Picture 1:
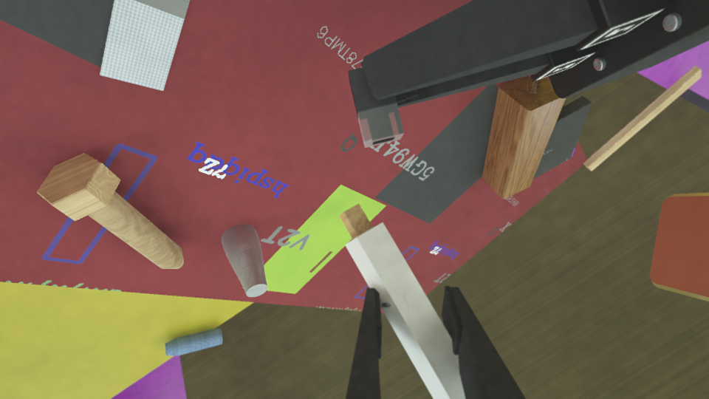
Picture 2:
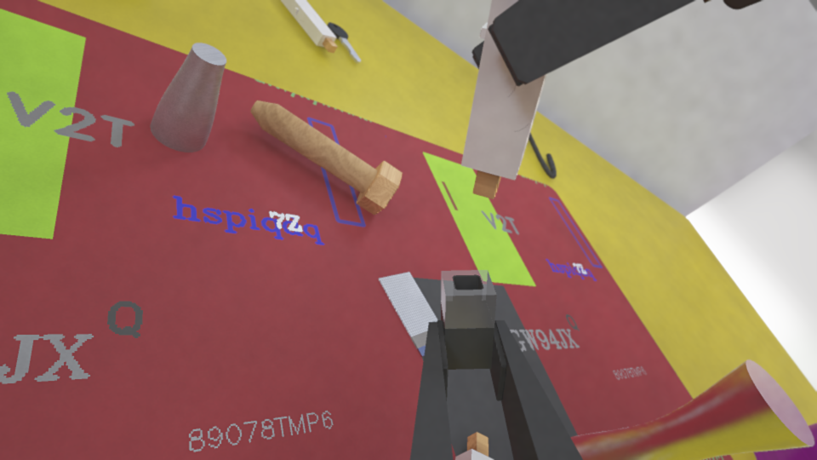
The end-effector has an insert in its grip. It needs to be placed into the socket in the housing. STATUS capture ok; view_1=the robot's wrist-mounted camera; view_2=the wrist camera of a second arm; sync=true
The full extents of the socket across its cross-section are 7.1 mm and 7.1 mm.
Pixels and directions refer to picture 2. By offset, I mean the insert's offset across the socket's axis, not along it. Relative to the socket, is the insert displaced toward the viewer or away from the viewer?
Away from the viewer
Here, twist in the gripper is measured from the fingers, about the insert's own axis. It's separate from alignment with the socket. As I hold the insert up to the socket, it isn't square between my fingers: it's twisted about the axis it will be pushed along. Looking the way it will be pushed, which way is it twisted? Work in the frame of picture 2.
Clockwise
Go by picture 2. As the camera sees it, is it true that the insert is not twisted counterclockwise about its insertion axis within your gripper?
Yes
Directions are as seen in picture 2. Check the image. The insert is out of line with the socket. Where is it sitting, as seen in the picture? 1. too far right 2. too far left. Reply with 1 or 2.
1
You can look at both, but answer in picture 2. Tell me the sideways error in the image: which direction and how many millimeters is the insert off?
Right, 3.6 mm
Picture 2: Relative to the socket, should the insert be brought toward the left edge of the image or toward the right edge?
It should be brought toward the left edge.
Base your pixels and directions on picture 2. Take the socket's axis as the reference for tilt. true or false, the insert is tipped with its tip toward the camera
false
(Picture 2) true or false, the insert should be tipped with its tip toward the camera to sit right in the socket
true
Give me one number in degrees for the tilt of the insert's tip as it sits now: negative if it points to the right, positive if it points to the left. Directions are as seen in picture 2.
+8.2°
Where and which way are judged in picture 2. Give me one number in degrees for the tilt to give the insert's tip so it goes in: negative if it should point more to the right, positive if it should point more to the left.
-8.2°
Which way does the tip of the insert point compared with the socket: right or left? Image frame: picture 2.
Left
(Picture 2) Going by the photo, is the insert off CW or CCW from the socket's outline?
It's off 21.3° CW.
